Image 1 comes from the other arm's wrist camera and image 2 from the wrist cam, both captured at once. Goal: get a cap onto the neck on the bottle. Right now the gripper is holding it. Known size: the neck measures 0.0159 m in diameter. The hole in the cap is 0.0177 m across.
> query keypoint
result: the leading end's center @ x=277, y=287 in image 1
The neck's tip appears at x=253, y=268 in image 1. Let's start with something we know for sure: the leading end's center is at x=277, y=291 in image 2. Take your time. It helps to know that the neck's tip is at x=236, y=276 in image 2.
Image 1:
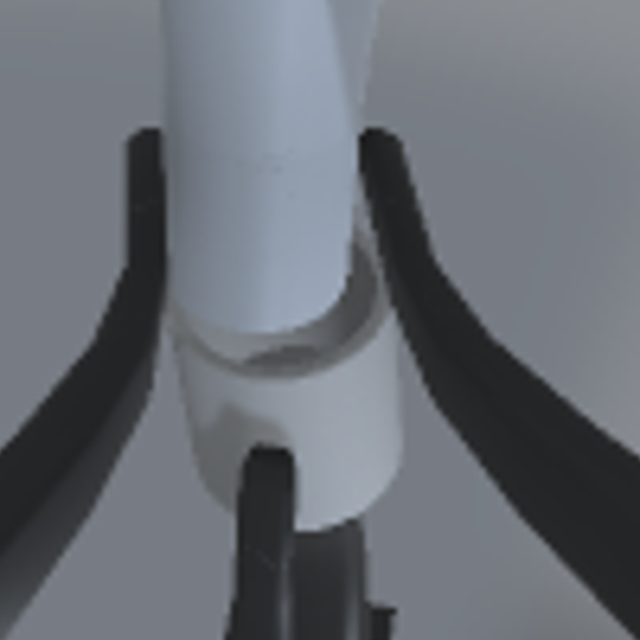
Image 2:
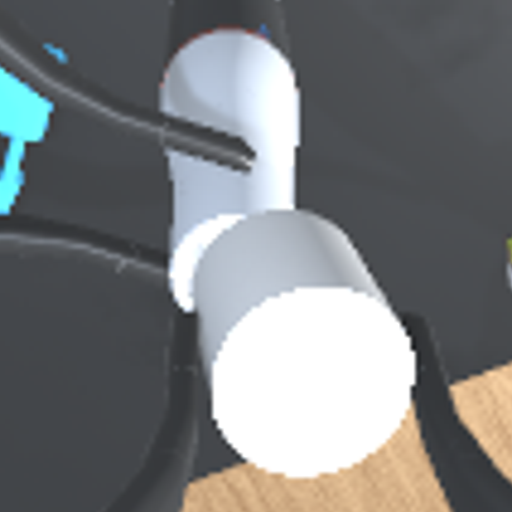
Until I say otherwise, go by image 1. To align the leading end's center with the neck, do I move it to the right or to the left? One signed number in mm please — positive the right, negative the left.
-2
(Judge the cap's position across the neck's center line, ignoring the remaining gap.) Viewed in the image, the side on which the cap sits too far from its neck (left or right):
Right
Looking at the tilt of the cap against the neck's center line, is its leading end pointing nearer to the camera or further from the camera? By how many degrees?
5° nearer
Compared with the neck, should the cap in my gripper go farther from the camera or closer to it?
It should go closer to the camera.
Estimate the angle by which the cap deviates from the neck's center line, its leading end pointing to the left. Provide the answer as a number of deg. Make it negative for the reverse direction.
8
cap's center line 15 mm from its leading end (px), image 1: x=291, y=396
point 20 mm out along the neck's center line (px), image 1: x=245, y=433
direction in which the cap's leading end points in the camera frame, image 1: [-0.12, -0.81, -0.57]
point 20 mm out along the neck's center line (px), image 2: x=239, y=373
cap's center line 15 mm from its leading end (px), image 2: x=301, y=352
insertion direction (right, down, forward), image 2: [-0.03, -0.40, 0.92]
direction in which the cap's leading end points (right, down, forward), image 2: [-0.15, -0.29, 0.94]
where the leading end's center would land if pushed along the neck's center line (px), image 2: x=274, y=265
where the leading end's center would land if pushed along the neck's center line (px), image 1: x=281, y=237
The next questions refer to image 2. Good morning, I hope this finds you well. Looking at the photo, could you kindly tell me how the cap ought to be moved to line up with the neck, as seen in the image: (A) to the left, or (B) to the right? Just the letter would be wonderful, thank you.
A
